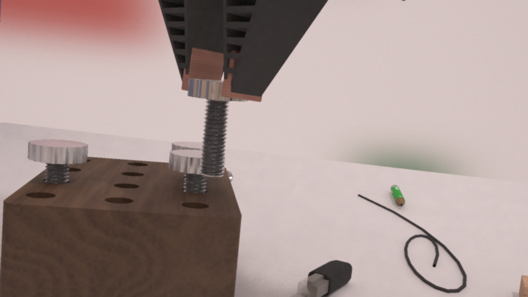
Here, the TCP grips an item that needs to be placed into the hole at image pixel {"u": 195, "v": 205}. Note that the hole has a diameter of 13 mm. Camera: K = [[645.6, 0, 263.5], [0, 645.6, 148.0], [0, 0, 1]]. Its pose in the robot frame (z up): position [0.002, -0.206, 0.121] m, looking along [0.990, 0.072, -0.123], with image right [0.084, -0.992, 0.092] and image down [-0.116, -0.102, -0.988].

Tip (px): [211, 175]
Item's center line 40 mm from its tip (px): [218, 92]
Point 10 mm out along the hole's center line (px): [196, 184]
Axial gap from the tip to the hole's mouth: 13.0 mm
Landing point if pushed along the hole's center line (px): [209, 201]

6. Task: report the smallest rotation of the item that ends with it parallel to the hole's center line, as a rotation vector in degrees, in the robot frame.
[0, 0, 0]

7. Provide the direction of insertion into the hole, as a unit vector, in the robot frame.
[0.00, 0.00, -1.00]

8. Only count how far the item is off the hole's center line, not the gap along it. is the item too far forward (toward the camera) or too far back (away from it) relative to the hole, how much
too far back, 10.9 mm

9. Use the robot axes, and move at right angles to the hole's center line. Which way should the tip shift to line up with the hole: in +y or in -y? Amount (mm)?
+y, 4.6 mm

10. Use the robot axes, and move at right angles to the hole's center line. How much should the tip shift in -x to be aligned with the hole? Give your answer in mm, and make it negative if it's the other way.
+11.8

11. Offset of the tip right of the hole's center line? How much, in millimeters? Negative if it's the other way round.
+6.4

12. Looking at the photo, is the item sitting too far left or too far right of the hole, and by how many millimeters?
Too far right, 6.4 mm
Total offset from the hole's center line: 12.6 mm
